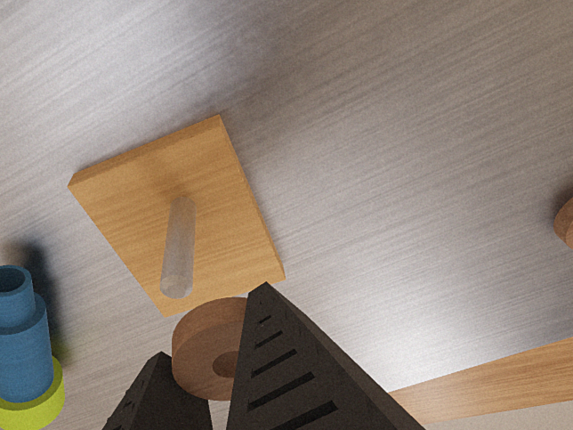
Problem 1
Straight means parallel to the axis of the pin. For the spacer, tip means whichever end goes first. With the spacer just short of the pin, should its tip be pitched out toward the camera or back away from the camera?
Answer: Out toward the camera
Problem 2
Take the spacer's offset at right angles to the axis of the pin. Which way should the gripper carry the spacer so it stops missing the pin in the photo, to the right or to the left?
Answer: It should carry it to the left.
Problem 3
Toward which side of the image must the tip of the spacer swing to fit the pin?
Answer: Right
